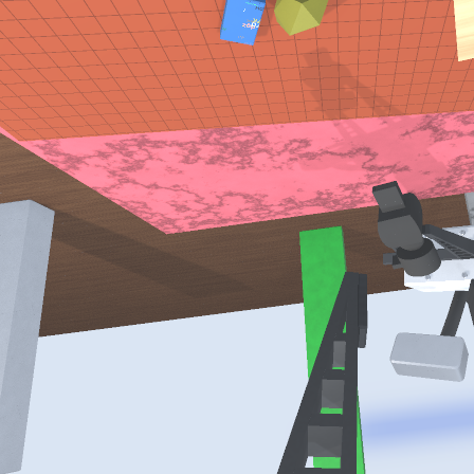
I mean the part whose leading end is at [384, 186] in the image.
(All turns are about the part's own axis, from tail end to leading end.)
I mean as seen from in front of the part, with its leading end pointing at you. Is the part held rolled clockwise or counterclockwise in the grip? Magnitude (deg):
9.2° counterclockwise
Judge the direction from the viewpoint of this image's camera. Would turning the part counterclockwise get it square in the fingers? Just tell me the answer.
No
